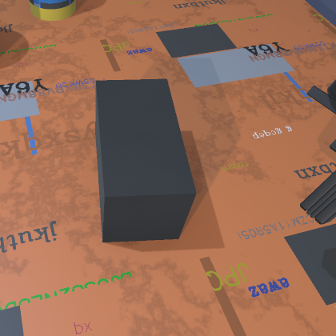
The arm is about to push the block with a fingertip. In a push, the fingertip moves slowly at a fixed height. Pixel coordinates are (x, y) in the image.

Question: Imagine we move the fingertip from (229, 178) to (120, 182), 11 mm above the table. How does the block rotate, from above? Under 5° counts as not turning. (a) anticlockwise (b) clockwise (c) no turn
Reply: b
